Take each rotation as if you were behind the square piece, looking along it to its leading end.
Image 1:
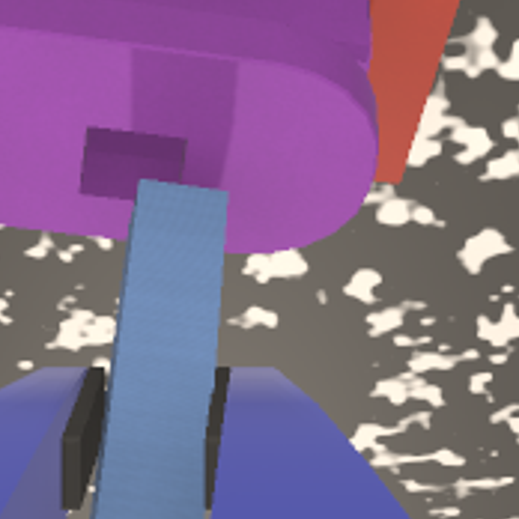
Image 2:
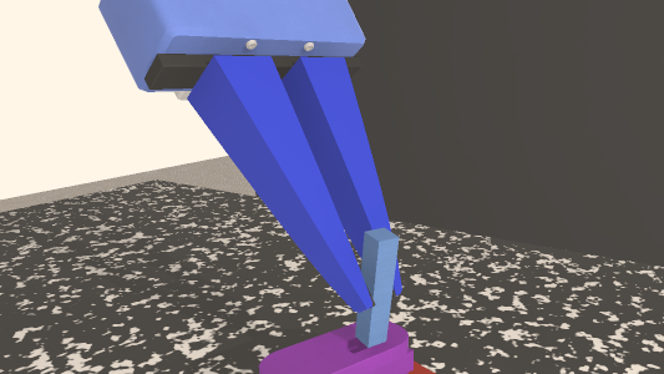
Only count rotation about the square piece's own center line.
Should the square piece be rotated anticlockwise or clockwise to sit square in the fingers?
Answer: Anticlockwise

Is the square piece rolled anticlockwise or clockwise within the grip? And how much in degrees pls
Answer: Clockwise, 12°
